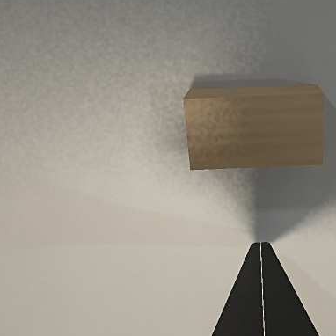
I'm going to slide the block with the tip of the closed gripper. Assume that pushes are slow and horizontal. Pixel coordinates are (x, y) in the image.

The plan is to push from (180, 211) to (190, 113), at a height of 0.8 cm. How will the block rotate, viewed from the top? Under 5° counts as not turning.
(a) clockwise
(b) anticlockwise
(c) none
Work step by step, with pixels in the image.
In the image, it goes mostly up.
The center of mass is at (255, 126).
The push's line passes left of the center of mass.
Pushing up, left of the center of mass, turns it clockwise.
Answer: a
